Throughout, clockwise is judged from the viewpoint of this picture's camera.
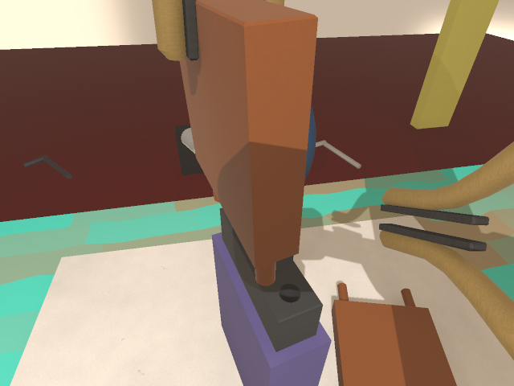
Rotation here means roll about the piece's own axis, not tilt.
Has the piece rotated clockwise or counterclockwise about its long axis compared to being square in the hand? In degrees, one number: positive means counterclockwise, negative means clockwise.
0
